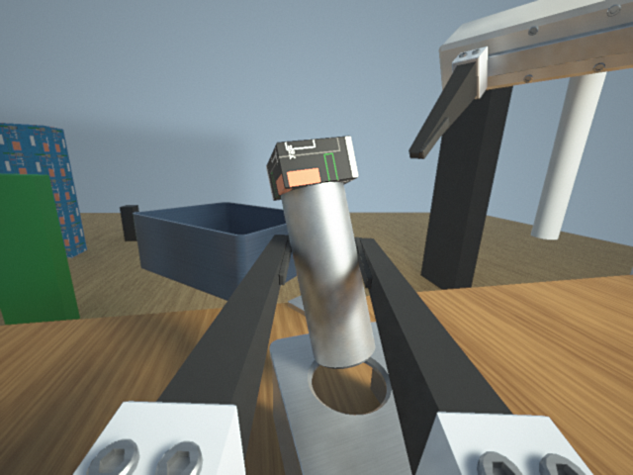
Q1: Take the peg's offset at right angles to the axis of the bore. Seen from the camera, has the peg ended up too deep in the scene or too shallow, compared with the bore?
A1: Too deep
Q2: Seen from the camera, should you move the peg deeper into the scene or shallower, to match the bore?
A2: Shallower
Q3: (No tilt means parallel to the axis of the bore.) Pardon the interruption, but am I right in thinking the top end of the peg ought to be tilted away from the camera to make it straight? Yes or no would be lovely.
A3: No
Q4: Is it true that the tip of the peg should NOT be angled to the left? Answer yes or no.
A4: no
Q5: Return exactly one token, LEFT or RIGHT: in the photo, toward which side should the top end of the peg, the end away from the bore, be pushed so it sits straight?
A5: RIGHT
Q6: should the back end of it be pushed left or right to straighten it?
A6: right
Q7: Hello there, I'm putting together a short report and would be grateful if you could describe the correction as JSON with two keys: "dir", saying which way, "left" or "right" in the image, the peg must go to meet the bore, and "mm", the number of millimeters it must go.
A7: {"dir": "right", "mm": 3}
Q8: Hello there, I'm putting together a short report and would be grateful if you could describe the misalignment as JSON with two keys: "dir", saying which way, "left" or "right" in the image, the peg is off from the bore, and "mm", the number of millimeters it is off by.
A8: {"dir": "left", "mm": 3}
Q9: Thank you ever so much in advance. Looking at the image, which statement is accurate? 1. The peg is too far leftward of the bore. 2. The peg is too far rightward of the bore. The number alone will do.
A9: 1
